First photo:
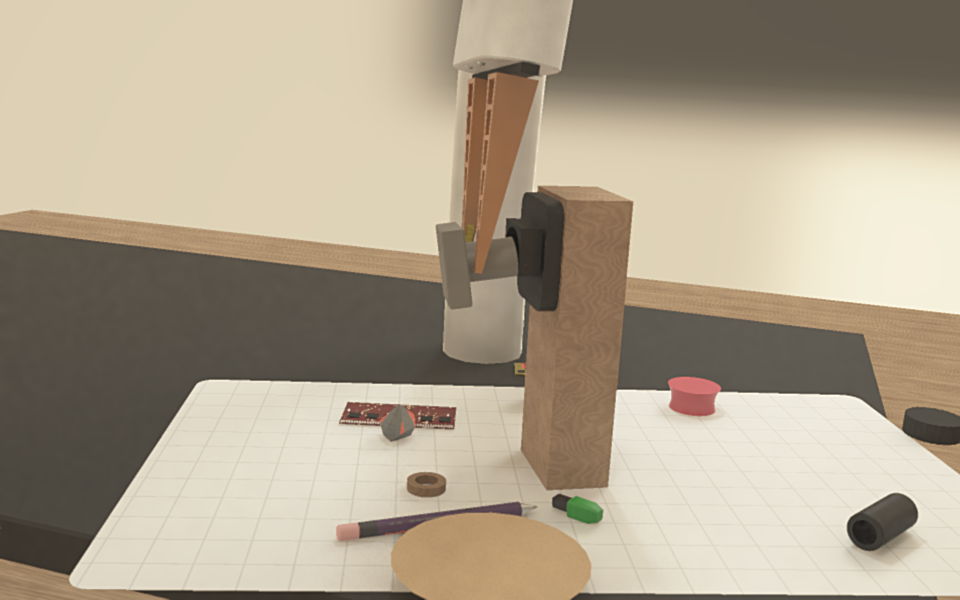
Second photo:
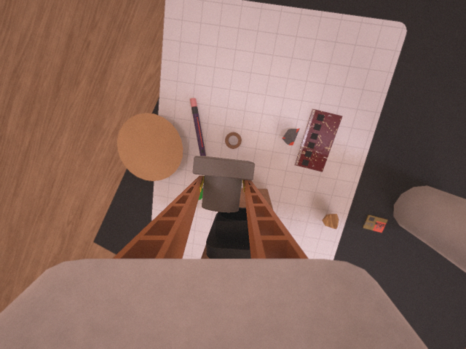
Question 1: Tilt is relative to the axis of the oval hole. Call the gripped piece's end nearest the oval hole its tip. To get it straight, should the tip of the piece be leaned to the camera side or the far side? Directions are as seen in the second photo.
Lean it 8° to the far side.
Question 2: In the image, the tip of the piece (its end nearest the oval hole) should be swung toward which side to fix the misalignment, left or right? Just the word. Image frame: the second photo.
right
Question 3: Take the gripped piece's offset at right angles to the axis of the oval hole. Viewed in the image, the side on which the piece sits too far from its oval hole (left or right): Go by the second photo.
Left
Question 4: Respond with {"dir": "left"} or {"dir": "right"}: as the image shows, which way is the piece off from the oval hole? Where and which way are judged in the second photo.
{"dir": "left"}
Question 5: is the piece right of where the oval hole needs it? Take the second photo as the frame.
no
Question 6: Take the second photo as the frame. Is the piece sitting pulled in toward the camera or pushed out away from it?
Pushed out away from the camera, 4.5 mm.
